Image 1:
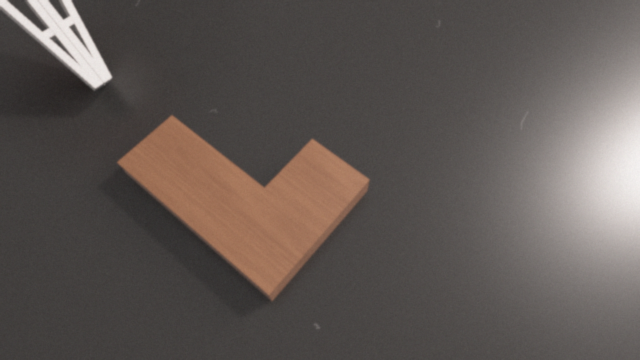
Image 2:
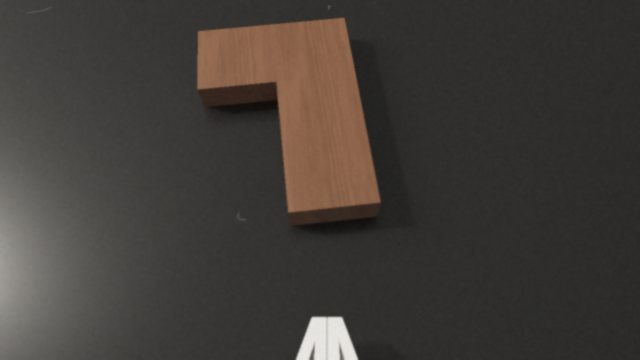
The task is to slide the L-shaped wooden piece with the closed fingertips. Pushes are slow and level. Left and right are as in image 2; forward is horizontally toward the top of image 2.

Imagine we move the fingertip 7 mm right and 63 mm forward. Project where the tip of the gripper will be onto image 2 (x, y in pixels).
[347, 146]

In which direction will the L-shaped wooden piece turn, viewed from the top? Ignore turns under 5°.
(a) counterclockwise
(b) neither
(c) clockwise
a

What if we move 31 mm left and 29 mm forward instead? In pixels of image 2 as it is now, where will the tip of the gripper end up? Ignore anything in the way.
[222, 242]
